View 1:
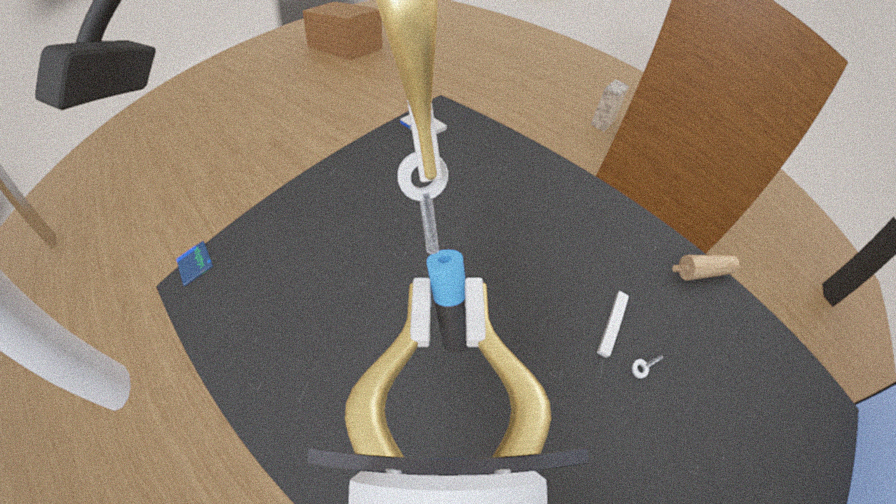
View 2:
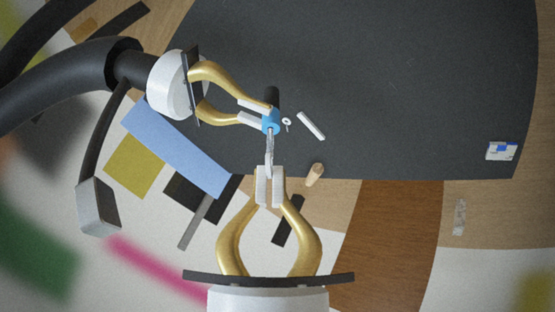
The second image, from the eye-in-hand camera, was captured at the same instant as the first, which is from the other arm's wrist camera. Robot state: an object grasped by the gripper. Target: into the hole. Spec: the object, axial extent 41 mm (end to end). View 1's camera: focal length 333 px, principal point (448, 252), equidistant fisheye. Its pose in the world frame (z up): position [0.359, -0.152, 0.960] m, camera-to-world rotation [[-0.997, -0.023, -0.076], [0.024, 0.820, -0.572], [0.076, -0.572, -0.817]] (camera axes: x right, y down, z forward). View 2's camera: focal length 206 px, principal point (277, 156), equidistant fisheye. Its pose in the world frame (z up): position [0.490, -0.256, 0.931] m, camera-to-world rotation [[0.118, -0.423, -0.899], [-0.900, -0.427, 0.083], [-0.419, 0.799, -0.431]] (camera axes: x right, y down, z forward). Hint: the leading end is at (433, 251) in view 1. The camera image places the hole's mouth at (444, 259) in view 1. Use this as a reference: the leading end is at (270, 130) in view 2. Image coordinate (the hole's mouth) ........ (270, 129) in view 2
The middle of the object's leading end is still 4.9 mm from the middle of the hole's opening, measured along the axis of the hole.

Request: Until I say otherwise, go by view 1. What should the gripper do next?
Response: Shift the object 4.2 mm right. Then guide it straight in.
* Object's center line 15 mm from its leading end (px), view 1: (428, 218)
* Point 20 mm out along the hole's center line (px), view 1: (438, 216)
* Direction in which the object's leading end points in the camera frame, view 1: [0.09, 0.85, 0.52]
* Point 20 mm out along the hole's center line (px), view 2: (270, 148)
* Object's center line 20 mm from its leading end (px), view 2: (269, 151)
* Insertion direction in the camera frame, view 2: [0.00, -0.81, 0.58]
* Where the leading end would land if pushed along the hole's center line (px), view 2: (270, 125)
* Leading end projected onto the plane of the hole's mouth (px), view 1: (434, 261)
